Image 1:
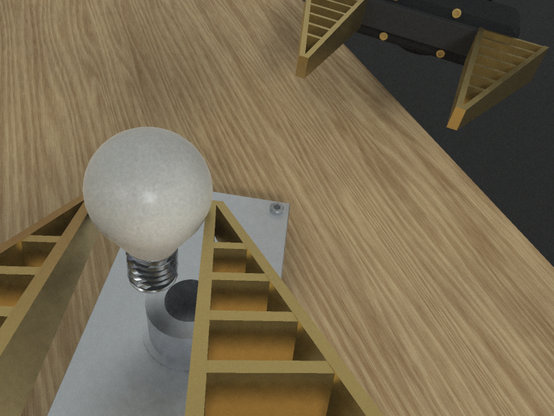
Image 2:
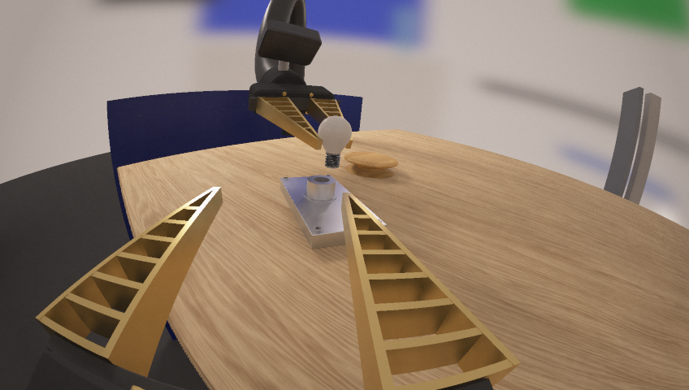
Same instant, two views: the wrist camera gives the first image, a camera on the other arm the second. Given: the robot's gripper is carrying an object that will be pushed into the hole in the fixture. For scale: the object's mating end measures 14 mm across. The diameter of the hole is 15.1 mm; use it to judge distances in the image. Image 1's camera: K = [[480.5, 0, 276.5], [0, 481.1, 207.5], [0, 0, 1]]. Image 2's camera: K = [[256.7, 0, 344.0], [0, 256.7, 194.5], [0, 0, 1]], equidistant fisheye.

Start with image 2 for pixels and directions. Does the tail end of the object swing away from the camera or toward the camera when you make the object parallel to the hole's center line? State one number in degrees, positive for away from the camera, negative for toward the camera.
4.1
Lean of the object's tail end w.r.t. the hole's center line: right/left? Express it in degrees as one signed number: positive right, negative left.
0.2
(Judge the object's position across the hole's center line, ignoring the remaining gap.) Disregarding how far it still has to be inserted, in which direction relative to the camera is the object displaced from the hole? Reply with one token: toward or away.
away
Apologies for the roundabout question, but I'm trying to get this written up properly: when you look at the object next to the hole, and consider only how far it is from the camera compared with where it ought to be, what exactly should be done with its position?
Move it closer to the camera
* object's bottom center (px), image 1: (153, 275)
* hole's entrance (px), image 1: (189, 299)
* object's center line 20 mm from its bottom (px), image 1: (151, 224)
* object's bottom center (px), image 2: (332, 166)
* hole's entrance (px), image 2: (321, 179)
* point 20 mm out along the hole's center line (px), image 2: (322, 158)
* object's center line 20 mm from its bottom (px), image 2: (333, 145)
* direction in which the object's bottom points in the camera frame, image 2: [-0.10, 0.90, 0.43]
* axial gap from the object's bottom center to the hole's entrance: 12.1 mm
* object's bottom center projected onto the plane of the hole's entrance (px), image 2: (331, 178)
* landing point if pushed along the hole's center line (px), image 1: (155, 299)
